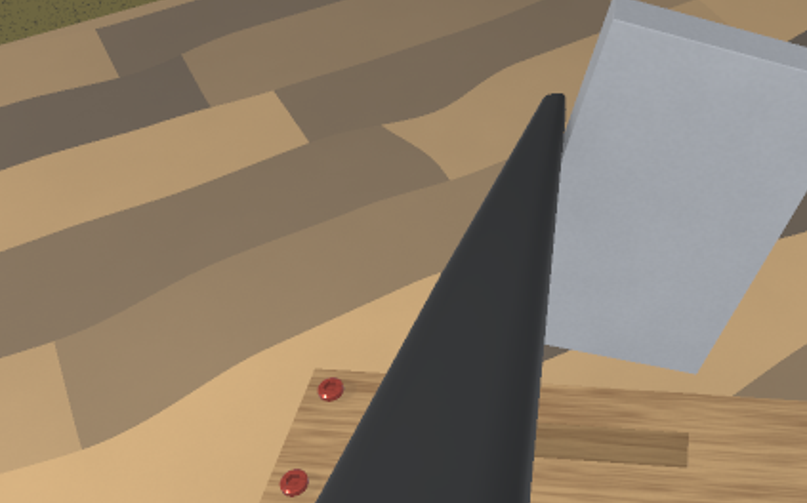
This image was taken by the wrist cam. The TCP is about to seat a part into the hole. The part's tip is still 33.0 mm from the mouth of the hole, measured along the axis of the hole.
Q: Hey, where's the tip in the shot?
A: (599, 341)
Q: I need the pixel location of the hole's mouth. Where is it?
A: (592, 443)
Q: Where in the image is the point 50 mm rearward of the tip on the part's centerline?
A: (693, 144)
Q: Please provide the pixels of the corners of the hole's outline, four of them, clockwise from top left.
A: (502, 420), (688, 432), (687, 467), (494, 454)
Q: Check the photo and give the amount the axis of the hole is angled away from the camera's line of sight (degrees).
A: 34°
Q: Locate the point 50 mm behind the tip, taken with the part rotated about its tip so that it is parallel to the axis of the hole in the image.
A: (590, 125)
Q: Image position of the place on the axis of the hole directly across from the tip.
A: (587, 338)
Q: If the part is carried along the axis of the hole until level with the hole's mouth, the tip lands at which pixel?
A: (603, 446)
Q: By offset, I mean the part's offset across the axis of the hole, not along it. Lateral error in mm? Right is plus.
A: 2.2 mm
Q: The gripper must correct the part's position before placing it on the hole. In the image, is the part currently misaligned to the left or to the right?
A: To the right
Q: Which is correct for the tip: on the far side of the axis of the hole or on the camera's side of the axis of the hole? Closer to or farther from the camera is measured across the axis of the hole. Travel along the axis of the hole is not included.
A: camera's side
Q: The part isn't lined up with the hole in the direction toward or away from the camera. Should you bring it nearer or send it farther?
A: Farther
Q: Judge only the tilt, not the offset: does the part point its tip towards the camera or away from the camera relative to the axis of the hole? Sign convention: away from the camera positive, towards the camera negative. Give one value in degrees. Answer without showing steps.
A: 3
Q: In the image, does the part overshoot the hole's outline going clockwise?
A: No.
